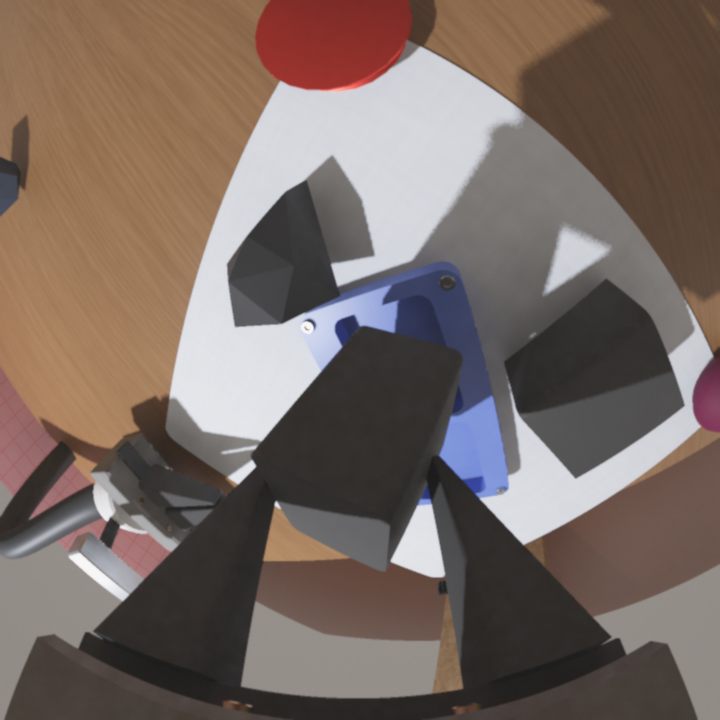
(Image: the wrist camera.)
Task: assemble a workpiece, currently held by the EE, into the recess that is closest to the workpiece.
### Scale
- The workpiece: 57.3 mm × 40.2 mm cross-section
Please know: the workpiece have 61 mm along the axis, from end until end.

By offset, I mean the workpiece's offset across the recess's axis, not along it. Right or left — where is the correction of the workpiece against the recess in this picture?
Left
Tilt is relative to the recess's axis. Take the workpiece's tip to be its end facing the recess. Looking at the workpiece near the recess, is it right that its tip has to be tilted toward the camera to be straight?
No
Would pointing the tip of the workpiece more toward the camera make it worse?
Yes
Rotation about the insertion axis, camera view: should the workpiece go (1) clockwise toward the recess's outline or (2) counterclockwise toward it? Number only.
2
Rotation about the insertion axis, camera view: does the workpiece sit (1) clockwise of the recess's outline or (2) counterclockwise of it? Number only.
1
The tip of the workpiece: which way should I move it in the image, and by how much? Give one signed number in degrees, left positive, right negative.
14°
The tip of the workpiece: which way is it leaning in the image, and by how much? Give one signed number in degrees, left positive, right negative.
-14°
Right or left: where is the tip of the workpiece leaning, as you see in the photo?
right
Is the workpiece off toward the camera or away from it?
away
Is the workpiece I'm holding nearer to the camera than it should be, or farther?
It's farther than it should be.
